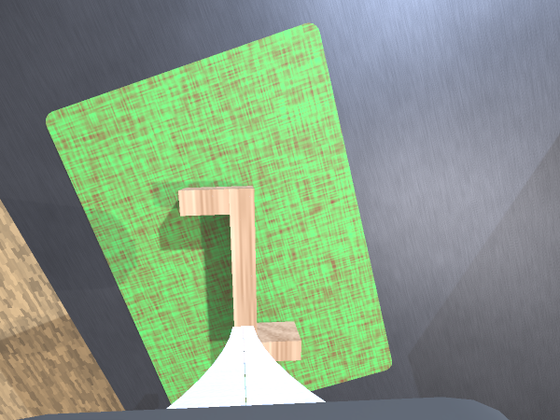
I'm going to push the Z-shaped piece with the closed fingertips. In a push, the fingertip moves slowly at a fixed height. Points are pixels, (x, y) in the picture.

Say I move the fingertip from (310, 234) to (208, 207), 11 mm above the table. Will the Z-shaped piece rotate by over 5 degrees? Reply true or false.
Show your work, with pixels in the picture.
In the picture, it goes mostly left.
The center of mass is at (243, 274).
The push's line passes above the center of mass.
Pushing left, above the center of mass, turns it counterclockwise.
Answer: true
